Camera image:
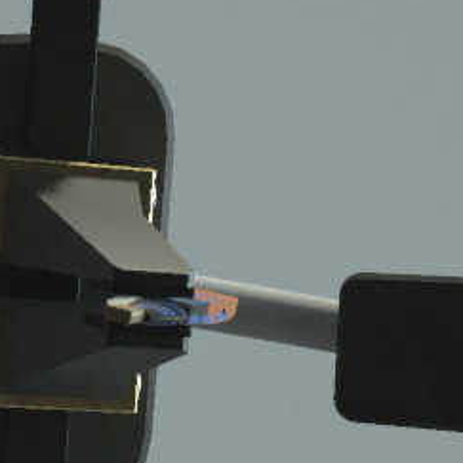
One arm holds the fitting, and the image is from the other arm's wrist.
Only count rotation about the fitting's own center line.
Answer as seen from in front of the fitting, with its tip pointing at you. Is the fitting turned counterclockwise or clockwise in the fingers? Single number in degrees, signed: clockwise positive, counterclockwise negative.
8
